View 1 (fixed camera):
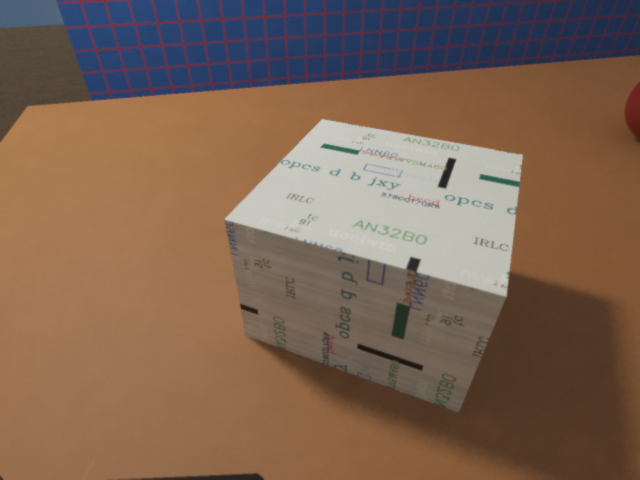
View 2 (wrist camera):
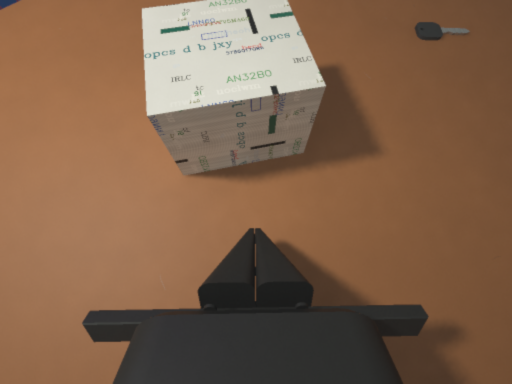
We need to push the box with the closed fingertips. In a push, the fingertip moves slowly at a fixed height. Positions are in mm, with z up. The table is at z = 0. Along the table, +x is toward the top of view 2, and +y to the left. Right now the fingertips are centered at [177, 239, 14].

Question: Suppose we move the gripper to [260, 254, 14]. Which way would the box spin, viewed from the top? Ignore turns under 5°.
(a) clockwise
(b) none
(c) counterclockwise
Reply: b

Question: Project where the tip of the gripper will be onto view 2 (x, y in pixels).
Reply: [234, 125]

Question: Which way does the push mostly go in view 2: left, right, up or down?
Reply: up
